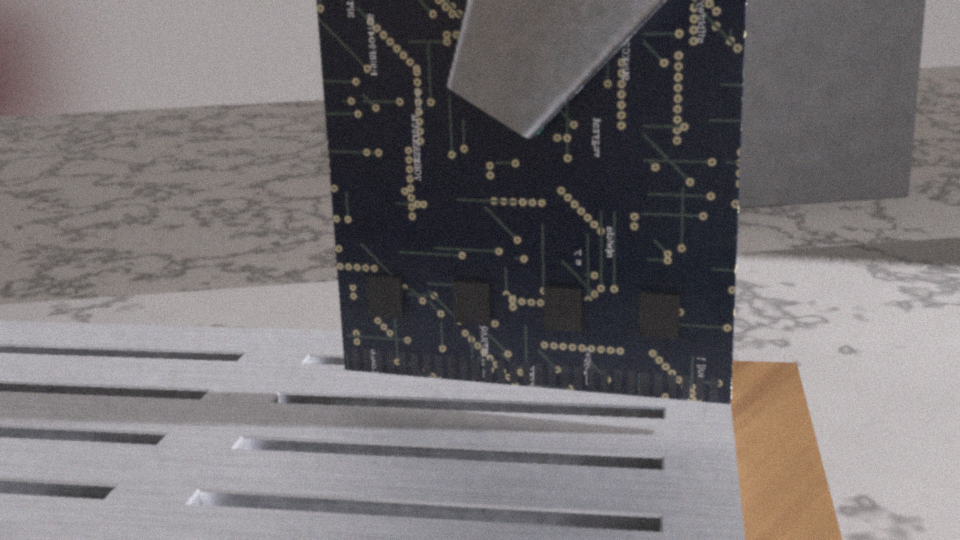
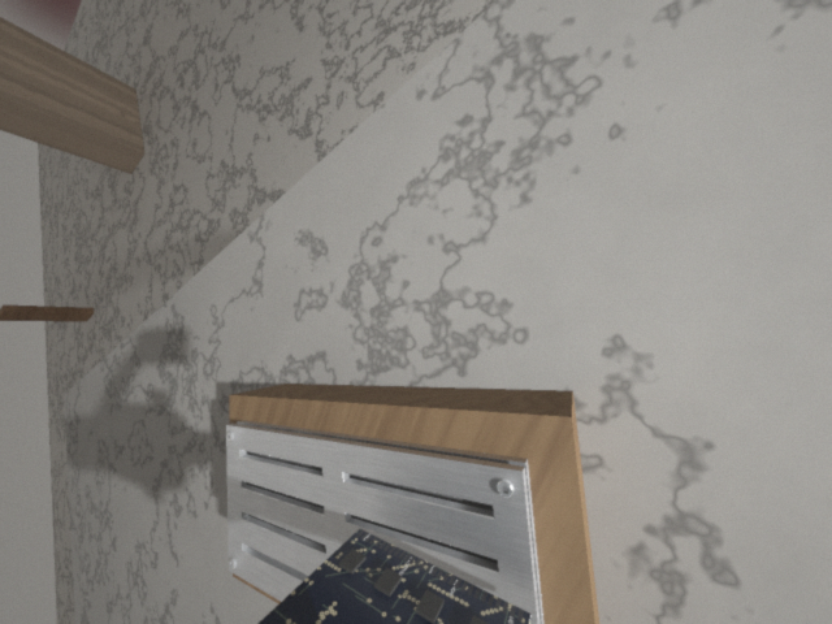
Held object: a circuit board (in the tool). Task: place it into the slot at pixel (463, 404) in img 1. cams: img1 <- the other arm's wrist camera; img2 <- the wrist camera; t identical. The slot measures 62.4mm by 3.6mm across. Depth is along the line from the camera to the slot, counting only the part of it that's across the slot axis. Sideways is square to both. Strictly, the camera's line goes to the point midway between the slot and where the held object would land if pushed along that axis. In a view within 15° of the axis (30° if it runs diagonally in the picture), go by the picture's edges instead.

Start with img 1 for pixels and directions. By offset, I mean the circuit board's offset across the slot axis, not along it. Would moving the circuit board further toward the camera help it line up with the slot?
No
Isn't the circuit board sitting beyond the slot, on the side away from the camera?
No
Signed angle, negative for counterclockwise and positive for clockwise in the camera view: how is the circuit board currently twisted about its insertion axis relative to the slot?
7°
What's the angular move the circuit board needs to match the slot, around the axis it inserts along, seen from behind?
7 degrees counterclockwise
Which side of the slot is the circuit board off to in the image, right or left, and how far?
Right, 10 mm
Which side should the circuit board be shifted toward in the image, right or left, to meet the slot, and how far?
Left, 10 mm
